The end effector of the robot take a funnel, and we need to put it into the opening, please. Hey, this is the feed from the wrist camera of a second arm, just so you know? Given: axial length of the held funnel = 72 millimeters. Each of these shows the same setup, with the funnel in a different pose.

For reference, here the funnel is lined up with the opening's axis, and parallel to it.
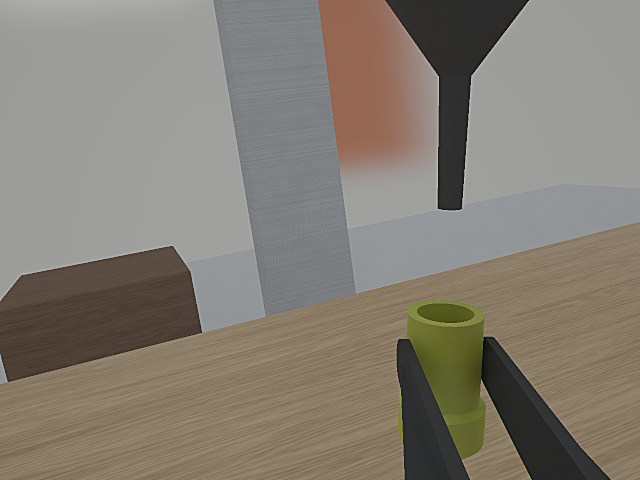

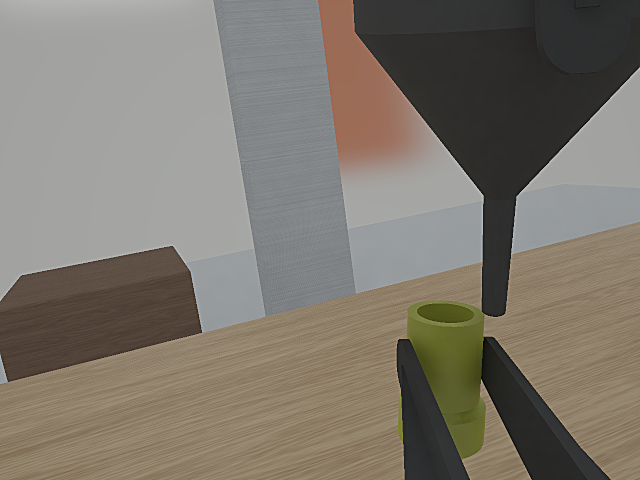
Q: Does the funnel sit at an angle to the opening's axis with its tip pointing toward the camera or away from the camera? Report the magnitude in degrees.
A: Away, 11.7 degrees

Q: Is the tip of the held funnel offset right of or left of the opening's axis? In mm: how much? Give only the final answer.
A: Right, 11 mm
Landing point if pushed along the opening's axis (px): x=493, y=313

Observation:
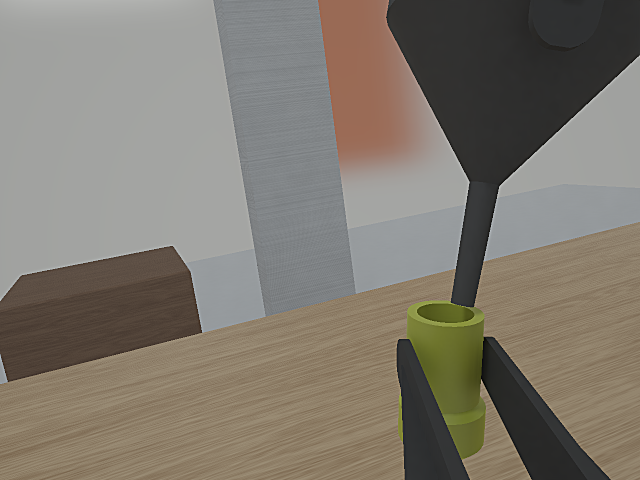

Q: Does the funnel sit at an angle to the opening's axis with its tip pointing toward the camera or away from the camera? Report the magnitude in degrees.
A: Toward, 11.8 degrees

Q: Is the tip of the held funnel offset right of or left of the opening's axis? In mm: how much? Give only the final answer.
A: Right, 4 mm
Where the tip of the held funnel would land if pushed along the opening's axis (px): x=461, y=313

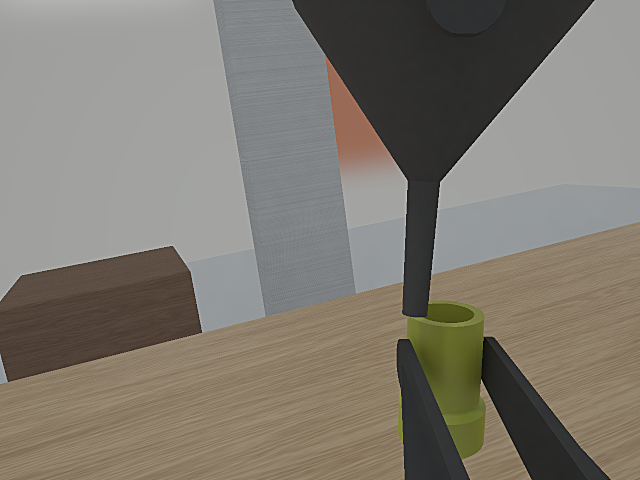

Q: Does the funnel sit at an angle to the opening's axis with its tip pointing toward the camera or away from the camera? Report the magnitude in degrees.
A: Toward, 6.0 degrees

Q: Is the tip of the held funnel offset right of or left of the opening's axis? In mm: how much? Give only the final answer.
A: Left, 7 mm

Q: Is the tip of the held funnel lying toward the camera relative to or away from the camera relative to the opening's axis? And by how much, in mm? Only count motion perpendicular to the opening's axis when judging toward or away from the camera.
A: Toward, 11 mm
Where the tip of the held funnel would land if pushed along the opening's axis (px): x=414, y=329

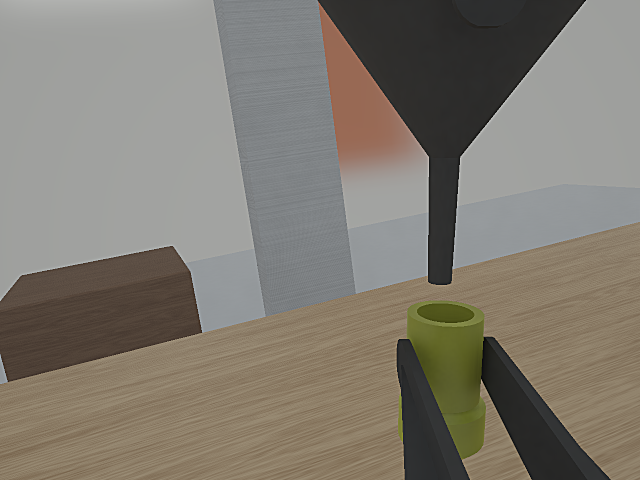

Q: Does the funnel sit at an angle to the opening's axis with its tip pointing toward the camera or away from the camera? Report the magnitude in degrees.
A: Toward, 0.2 degrees

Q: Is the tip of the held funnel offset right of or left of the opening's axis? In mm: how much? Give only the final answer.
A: Left, 2 mm

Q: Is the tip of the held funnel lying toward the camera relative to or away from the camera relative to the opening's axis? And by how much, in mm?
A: Toward, 1 mm
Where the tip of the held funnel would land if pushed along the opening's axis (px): x=438, y=313

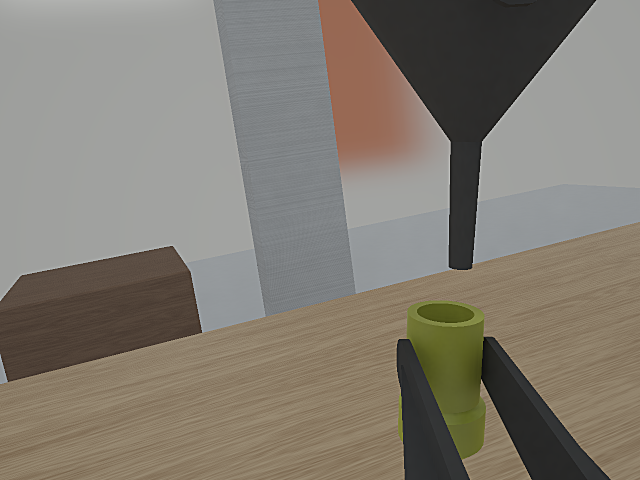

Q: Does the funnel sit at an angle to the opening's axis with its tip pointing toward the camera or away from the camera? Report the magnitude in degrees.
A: Toward, 0.1 degrees

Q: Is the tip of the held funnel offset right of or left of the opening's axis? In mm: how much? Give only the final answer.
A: Right, 3 mm
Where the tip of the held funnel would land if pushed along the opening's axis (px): x=458, y=312
